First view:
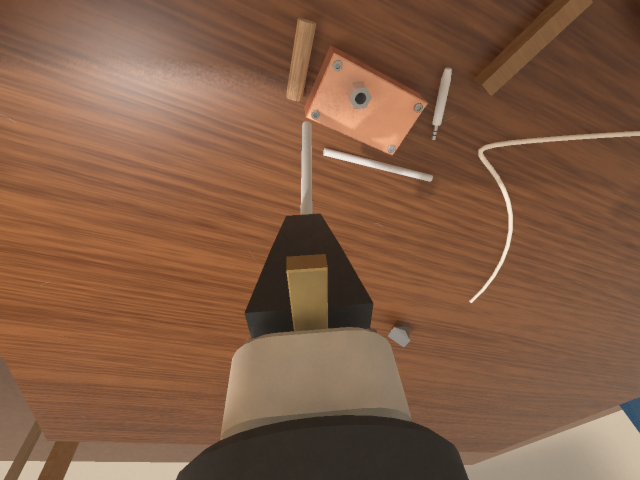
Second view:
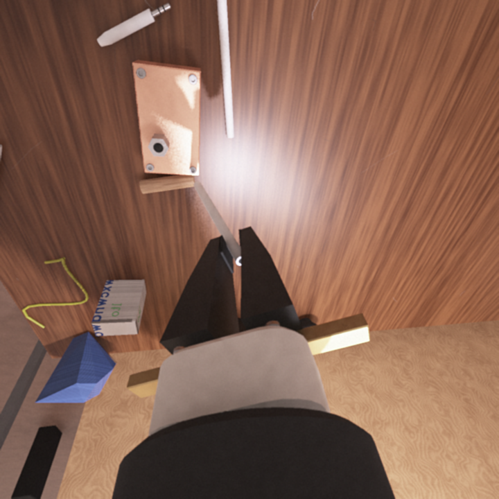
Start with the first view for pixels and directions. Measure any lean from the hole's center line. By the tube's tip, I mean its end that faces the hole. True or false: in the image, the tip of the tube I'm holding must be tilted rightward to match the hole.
False

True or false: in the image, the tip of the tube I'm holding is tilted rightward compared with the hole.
True

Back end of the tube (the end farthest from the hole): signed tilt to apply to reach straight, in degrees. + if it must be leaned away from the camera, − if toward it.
-11°

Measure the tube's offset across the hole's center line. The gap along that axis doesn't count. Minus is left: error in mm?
-40.0 mm

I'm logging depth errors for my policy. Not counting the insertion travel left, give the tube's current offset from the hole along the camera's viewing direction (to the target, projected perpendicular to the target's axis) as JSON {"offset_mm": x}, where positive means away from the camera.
{"offset_mm": 3.7}
